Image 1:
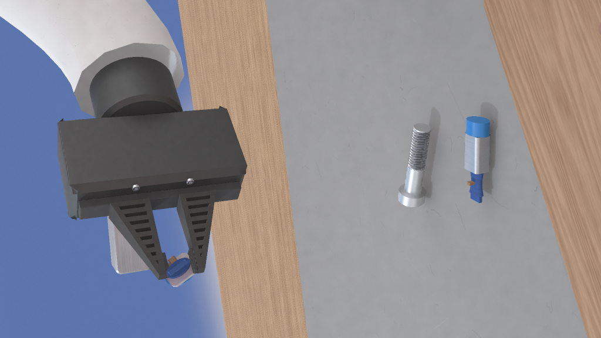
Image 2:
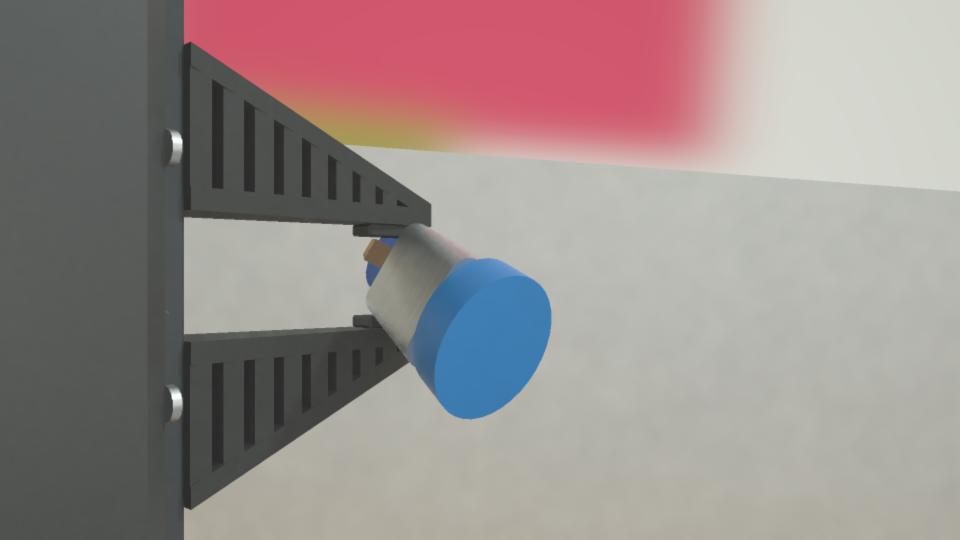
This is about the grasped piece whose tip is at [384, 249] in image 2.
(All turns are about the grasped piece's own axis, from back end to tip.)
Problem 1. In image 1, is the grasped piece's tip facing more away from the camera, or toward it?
toward
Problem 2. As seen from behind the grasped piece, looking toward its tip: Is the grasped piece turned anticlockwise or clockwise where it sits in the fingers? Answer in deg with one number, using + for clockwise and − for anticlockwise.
27
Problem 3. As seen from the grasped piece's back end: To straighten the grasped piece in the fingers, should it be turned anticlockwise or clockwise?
anticlockwise
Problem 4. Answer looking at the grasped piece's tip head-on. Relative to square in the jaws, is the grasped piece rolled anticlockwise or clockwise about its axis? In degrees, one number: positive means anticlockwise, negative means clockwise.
27
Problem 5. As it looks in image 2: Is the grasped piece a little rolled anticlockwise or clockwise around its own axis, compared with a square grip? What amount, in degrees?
27 deg clockwise
